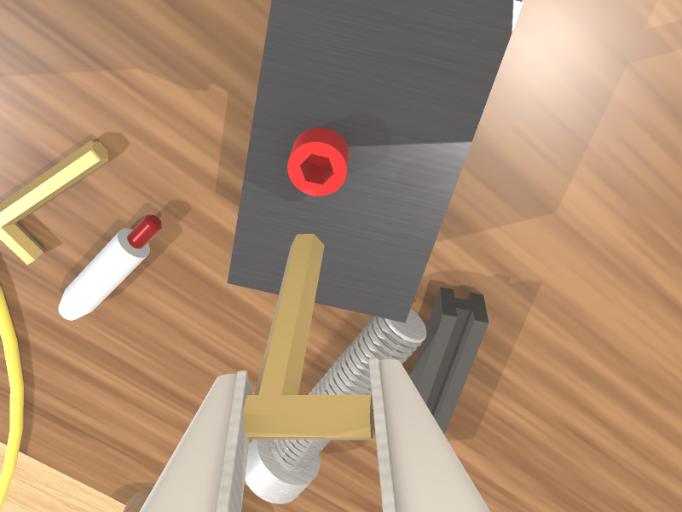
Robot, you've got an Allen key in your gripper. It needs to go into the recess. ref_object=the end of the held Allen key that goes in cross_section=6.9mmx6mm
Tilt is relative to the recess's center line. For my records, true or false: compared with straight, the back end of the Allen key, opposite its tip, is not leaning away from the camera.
False
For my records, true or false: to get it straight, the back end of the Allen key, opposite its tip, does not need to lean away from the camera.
True
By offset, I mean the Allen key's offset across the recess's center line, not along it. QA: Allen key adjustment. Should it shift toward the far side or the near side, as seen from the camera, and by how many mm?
Near side, 12 mm
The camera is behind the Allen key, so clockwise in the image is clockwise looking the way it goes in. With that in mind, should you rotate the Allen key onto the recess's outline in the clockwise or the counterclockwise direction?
Rotate it in the clockwise direction.
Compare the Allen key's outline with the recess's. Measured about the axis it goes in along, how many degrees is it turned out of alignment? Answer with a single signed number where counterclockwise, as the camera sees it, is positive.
+19 degrees
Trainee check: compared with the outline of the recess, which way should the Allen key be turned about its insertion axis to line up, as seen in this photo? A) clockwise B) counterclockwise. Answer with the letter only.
A
